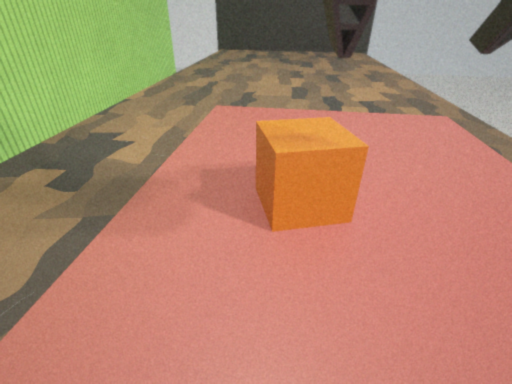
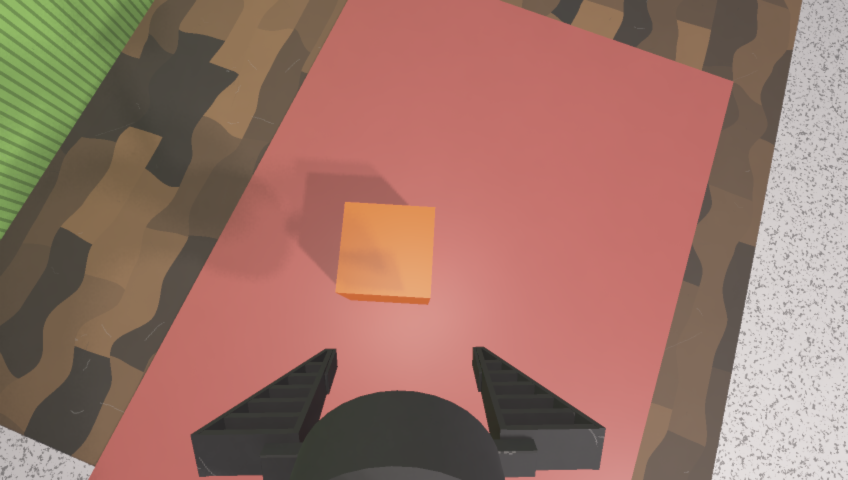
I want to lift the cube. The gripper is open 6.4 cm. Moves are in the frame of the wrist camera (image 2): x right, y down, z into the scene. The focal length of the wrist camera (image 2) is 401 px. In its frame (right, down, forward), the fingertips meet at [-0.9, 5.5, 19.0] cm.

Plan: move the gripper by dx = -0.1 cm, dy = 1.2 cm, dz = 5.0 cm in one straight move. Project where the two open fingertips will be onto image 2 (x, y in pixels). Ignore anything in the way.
[354, 352] and [461, 351]

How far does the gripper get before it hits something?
All the way
